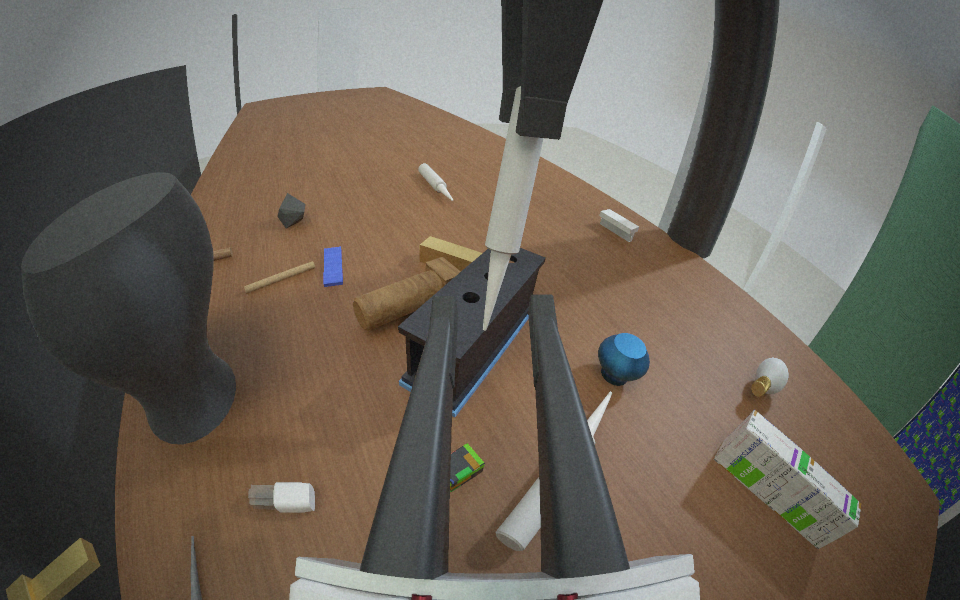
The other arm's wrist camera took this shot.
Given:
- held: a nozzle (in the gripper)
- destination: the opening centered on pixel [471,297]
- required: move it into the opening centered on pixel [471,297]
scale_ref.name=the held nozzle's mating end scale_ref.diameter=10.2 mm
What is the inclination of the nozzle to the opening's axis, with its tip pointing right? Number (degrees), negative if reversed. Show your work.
Tip at (484, 329)
50 mm back along its center line: (504, 236)
If it were straight, that would be at (497, 247)
The difference has a component of 6.2 px right
At about 2.18 px/mm, that's 6.2 / 2.18 = 2.8 mm
Its tail end leans asin(2.8 / 50) = 3° that way, so its tip points left
Answer: -3
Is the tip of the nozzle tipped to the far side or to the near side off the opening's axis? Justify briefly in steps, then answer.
If it were straight, the nozzle would be seen about 47° from end-on
It's seen about 65° from end-on
Its tail end leans 65 - 47 = 18° to the far side, so its tip points to the near side
Answer: Near side
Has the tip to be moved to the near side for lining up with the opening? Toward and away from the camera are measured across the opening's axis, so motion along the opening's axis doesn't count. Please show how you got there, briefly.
Tip at (484, 329), opening at (471, 297)
Gap along the axis ≈ 6.3 mm
Pushed straight in, it lands at (483, 337)
Its miss has a component of 38.2 px to the near side
Scale that way ≈ 1.17 px/mm
Offset = 38.2 / 1.17 = 32.6 mm
Answer: No
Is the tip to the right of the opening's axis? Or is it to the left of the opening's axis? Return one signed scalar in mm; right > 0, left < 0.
+10.0
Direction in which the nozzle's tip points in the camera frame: [-0.19, 0.91, 0.36]
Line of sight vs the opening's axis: 51°
